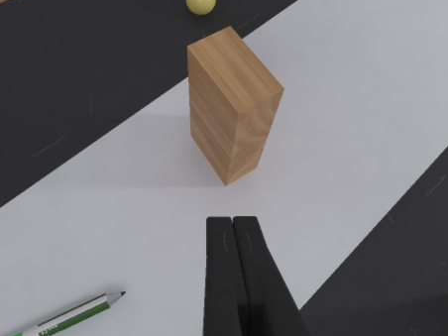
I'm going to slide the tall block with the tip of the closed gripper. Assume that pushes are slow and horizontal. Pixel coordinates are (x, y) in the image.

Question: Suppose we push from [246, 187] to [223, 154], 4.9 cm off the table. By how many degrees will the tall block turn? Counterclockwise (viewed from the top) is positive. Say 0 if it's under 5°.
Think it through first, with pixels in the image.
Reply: In the image, it goes mostly up.
The center of mass is at [227, 116]. Projected to the push's height, it's at [226, 124].
The push's line passes left of the center of mass.
Pushing up, left of the center of mass, turns it clockwise.
Answer: -16
